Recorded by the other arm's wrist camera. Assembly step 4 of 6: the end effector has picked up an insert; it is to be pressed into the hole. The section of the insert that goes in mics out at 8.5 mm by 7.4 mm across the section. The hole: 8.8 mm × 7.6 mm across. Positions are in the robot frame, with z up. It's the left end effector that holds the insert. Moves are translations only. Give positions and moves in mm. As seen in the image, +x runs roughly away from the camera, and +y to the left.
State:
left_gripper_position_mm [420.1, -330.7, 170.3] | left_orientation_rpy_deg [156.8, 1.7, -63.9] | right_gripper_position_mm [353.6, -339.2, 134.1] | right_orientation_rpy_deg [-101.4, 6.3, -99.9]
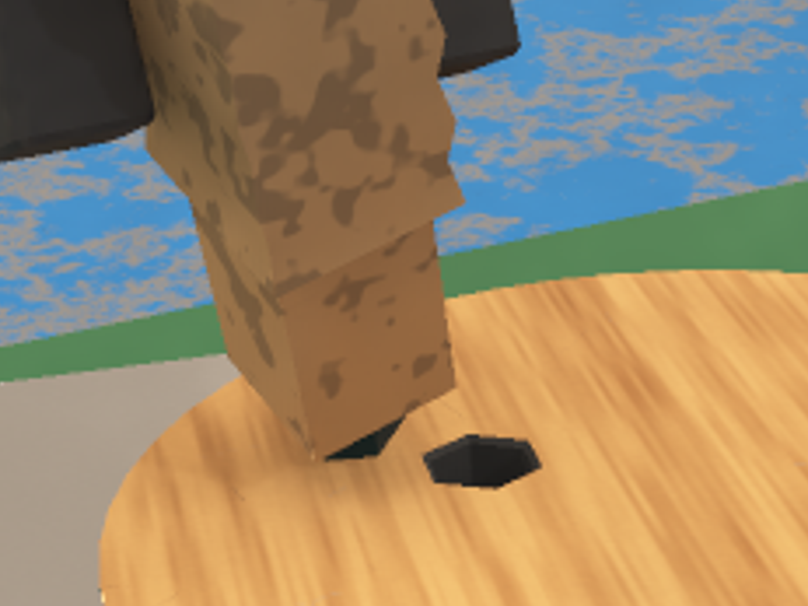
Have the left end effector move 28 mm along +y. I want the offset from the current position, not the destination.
[0.0, 28.0, 0.0]
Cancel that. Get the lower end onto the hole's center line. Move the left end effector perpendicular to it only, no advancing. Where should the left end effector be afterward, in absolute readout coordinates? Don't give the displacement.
[416.9, -340.5, 170.3]
